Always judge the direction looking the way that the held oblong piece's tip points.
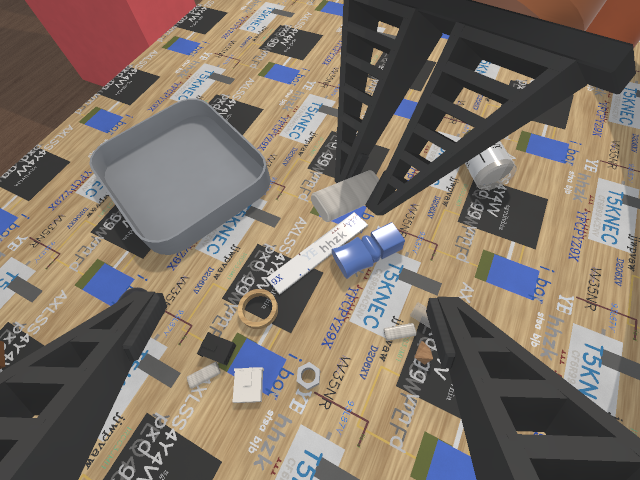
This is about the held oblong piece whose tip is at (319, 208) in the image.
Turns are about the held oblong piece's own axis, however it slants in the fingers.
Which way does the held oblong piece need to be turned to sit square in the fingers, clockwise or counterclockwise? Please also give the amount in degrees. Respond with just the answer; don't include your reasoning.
Clockwise, 23°
